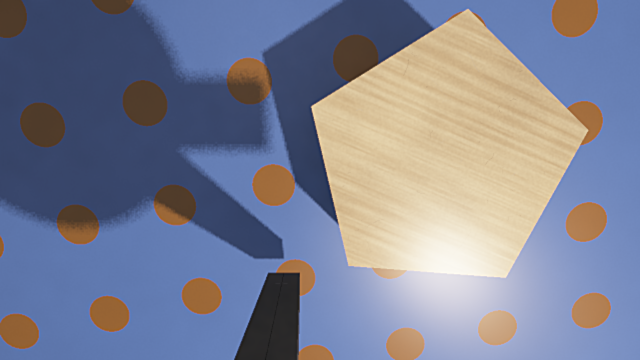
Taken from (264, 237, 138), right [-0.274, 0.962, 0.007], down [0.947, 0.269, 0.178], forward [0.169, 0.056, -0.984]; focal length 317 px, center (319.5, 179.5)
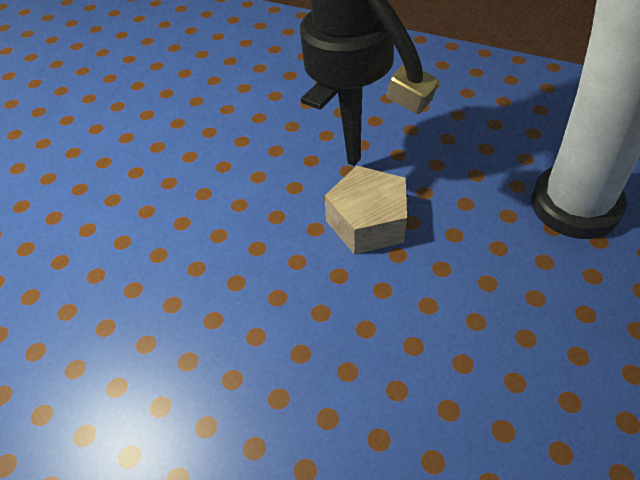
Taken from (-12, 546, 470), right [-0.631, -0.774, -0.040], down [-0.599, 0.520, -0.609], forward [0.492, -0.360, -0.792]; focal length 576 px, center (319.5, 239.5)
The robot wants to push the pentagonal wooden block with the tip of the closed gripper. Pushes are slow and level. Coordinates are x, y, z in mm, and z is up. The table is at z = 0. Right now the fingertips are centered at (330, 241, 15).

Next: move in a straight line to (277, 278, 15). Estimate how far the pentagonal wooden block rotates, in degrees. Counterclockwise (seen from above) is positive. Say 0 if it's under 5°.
11

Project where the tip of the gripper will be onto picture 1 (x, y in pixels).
(407, 184)

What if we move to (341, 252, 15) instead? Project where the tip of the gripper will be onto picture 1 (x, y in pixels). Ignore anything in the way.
(301, 310)

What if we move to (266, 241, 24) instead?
(327, 132)

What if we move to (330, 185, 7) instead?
(160, 238)

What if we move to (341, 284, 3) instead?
(370, 312)
